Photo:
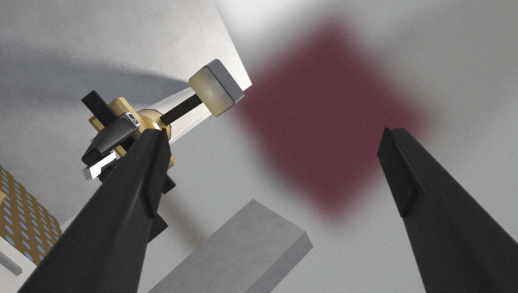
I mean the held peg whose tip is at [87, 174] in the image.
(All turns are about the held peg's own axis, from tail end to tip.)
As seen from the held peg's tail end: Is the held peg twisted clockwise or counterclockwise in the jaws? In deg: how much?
26° counterclockwise
